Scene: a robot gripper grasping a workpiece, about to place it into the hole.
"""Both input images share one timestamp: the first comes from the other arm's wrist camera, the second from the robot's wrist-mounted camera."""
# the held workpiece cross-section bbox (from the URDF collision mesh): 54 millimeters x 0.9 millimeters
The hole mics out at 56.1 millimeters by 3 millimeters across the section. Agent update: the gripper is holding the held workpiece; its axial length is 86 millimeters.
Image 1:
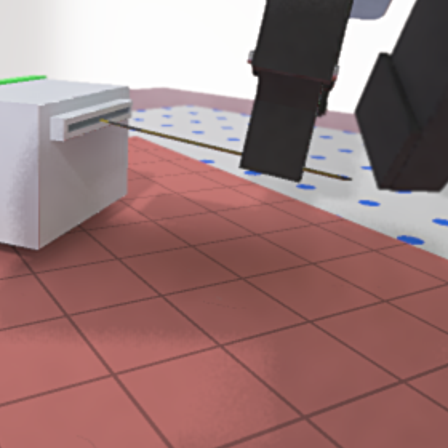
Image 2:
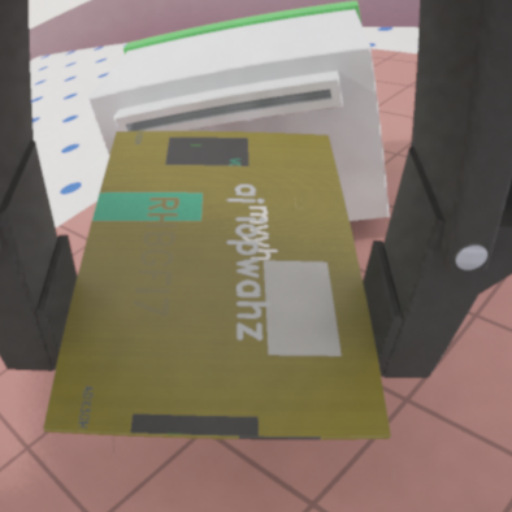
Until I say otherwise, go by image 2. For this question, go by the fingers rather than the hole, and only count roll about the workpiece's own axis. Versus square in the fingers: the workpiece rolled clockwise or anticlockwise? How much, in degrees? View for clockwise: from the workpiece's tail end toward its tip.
0°

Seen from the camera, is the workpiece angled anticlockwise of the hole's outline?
No

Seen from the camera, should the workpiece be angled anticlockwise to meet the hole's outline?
Yes

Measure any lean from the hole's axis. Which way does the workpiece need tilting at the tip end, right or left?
Right

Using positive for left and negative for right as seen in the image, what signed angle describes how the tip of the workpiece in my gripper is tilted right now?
7°

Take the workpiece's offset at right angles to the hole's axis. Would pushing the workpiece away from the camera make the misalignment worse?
Yes

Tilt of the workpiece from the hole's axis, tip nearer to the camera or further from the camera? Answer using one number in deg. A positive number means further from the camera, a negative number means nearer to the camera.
-5

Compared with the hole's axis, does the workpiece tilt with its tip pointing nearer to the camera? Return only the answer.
Yes
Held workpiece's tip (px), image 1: (122, 126)
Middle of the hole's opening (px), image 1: (102, 118)
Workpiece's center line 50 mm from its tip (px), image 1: (246, 155)
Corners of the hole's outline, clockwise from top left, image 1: (68, 124), (130, 106), (130, 112), (68, 132)
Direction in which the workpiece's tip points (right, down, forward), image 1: [-0.93, -0.22, 0.30]
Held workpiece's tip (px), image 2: (222, 132)
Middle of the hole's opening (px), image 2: (225, 110)
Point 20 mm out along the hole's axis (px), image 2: (216, 141)
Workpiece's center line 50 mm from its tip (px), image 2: (220, 270)
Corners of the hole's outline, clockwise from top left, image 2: (125, 124), (330, 88), (332, 99), (128, 133)
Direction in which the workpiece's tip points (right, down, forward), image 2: [0.03, -0.75, 0.66]
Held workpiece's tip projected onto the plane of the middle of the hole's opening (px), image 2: (226, 118)
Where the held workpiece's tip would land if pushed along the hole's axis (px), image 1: (102, 124)

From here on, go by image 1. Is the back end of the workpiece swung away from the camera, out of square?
Yes
